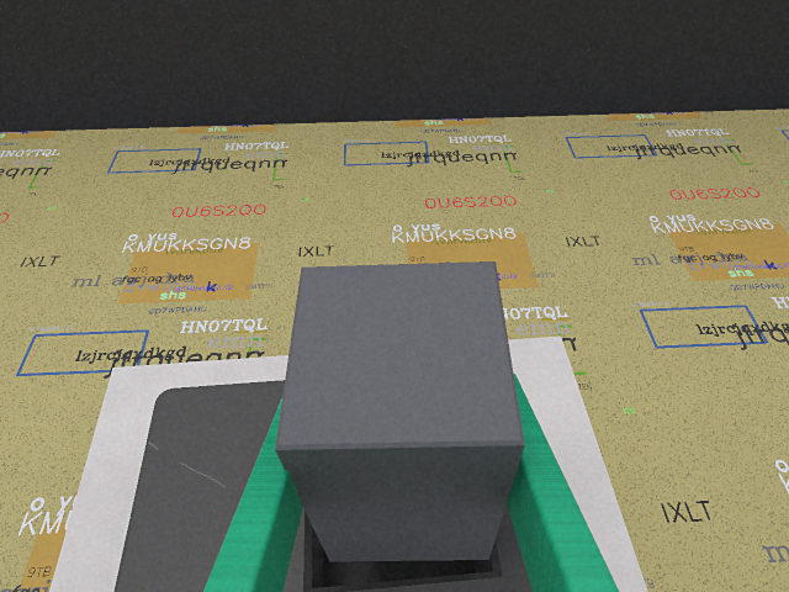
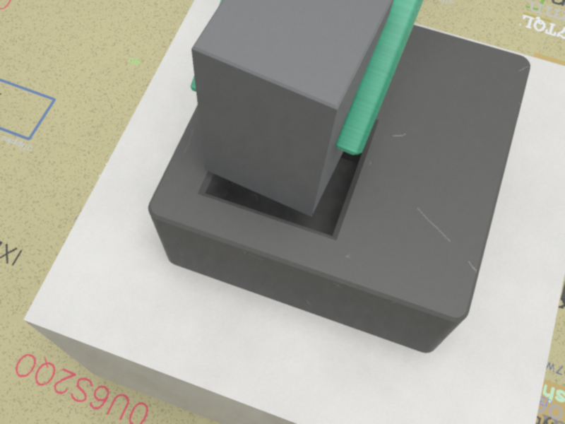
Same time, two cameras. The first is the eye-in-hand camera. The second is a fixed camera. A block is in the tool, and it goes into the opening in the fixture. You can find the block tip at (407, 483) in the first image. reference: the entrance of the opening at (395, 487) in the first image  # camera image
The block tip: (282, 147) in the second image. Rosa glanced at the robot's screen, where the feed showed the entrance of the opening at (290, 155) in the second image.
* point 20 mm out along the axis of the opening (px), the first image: (395, 459)
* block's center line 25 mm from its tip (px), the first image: (405, 446)
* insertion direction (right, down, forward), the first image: [0.00, 0.64, 0.77]
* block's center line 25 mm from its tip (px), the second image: (286, 111)
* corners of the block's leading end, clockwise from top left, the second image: (256, 84), (353, 125), (310, 215), (207, 169)
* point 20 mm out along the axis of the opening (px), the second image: (292, 127)
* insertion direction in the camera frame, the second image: [-0.01, 0.41, 0.91]
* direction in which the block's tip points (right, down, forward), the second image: [-0.05, 0.40, 0.91]
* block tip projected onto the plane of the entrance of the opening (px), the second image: (282, 151)
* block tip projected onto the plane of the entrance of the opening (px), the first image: (407, 488)
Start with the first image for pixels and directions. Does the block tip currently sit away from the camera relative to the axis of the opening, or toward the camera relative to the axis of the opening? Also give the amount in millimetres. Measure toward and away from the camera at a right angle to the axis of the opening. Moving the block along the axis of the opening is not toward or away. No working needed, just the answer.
0.0 mm
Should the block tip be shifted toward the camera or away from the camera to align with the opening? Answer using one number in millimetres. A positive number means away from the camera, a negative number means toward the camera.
0.0
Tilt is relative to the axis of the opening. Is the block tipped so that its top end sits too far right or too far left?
left
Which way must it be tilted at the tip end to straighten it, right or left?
left
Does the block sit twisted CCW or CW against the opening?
It sits twisted 4.8° CW.
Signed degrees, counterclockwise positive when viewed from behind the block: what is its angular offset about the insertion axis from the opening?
-4.8
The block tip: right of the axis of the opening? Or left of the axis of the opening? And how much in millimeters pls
3.7 mm right
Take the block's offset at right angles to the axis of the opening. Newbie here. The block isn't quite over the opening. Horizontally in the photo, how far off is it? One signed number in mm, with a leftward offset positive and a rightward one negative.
-3.7 mm
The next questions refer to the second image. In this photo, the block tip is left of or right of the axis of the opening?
left
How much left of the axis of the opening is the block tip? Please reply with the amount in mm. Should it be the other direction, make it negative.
+3.3
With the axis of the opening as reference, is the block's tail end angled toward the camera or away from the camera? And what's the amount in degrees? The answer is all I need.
0.7 degrees toward
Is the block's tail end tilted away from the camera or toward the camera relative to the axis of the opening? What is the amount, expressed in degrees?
0.7 degrees toward
